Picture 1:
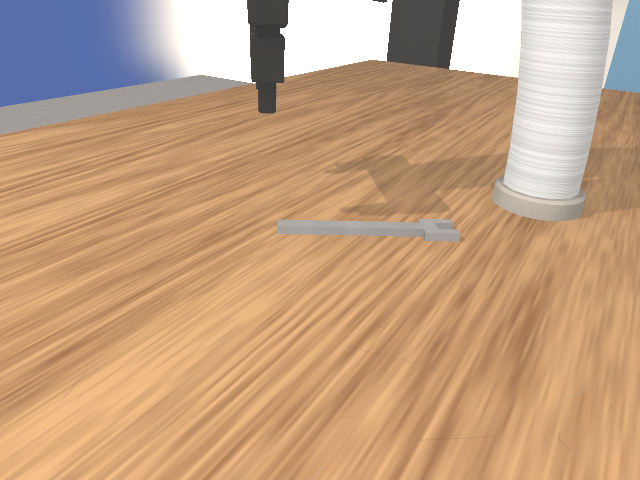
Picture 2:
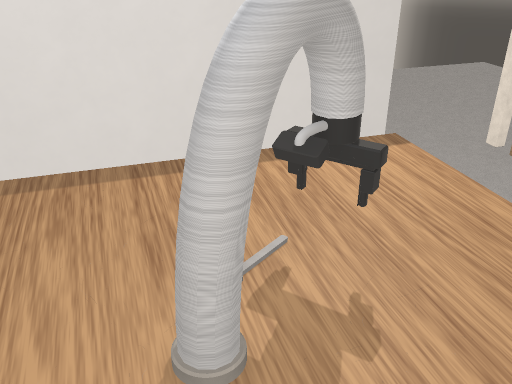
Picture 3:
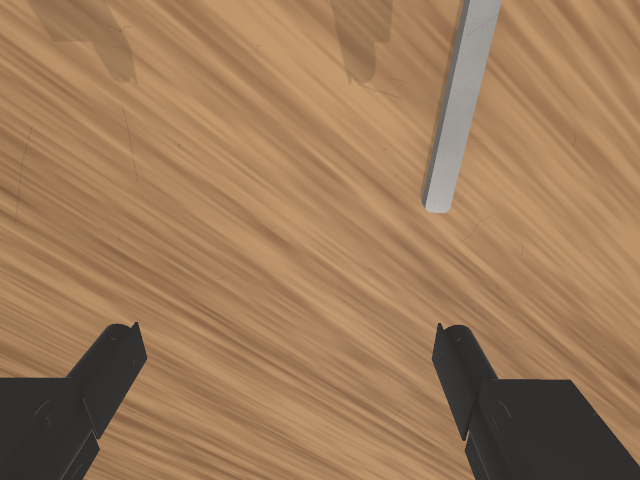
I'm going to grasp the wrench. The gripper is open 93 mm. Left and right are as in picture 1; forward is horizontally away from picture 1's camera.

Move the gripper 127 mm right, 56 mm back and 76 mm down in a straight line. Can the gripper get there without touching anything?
Yes
